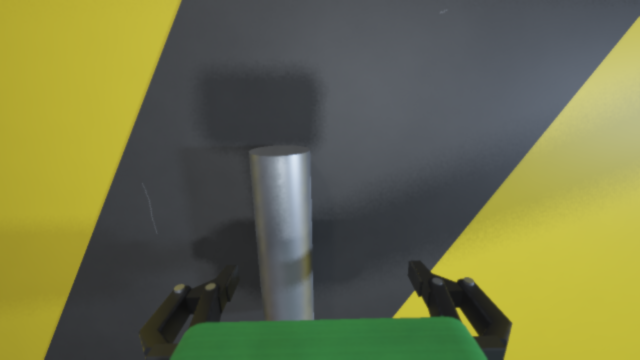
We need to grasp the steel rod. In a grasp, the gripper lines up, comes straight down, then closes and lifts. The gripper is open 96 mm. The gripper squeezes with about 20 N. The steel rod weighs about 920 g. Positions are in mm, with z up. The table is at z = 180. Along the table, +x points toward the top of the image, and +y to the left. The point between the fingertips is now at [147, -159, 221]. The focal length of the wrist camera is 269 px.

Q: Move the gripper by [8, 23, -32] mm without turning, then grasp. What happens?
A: It's held firmly, and lifts cleanly.

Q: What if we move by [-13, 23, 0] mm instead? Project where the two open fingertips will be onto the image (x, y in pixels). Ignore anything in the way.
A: [200, 291] and [365, 287]

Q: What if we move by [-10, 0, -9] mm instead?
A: [244, 276] and [401, 272]
